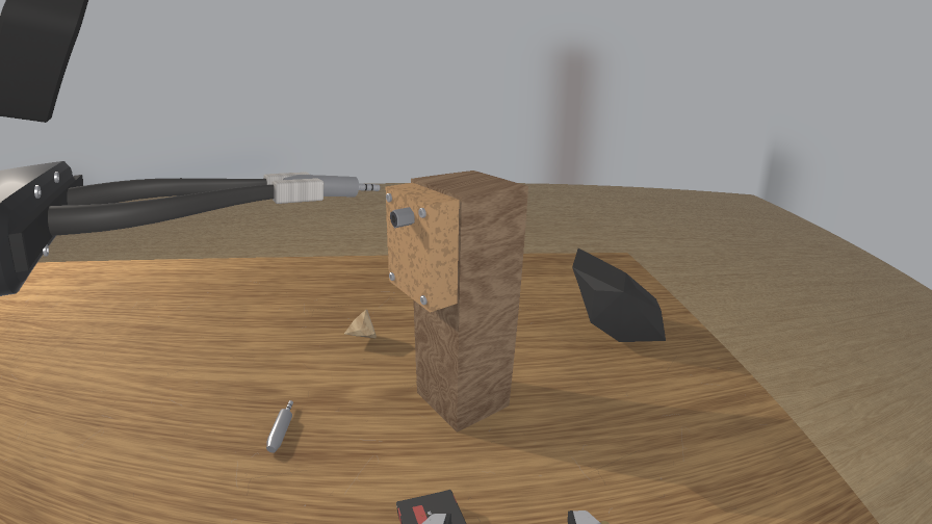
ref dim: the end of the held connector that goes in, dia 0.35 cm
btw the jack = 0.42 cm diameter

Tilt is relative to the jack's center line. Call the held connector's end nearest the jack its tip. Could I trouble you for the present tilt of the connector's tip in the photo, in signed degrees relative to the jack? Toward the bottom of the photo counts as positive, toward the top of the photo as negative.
+9.9°
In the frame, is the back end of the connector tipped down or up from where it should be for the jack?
up
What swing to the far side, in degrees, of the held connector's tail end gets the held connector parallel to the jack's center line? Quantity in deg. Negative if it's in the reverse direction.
3.5
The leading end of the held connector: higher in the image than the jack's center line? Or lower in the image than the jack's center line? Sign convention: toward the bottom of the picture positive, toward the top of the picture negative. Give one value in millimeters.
-17.7
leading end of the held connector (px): (379, 187)
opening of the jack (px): (393, 219)
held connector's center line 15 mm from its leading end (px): (352, 186)
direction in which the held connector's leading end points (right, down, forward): [0.78, -0.05, 0.63]
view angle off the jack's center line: 63.9°
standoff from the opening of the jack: 7.5 mm
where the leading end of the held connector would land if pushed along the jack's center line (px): (392, 185)
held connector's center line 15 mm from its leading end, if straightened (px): (352, 192)
